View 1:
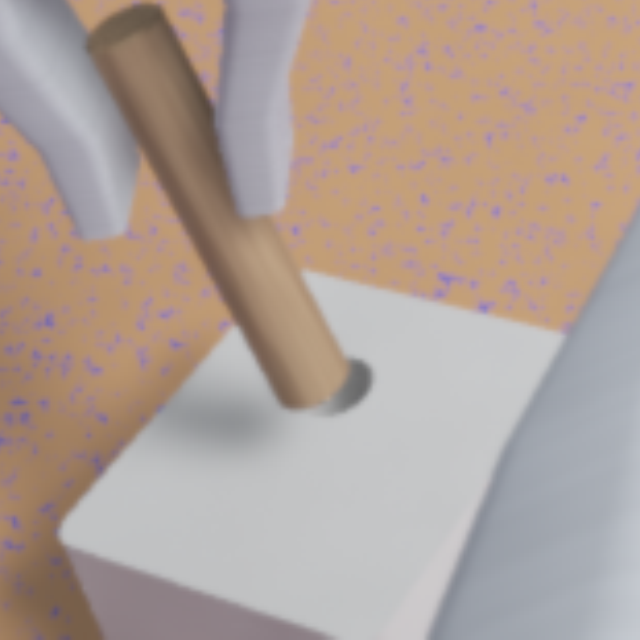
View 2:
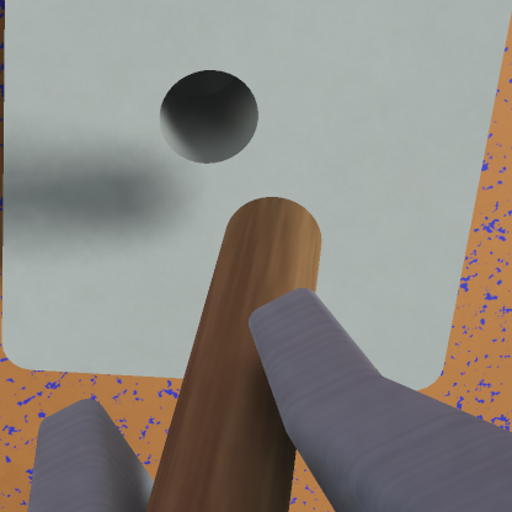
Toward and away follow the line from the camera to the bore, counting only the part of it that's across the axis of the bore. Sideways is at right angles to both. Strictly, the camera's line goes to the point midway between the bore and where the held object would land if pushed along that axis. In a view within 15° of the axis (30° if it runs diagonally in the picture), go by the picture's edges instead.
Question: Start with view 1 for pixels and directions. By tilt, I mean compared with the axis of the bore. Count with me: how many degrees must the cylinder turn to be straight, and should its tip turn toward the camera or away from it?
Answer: 7 degrees, away from the camera.
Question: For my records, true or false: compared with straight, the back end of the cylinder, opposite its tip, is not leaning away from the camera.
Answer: False
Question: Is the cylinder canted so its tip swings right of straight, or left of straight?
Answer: Right
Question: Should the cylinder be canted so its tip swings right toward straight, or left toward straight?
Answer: Left
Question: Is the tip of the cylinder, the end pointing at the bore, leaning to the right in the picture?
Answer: Yes
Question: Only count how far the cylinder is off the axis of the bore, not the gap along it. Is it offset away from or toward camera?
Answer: Toward
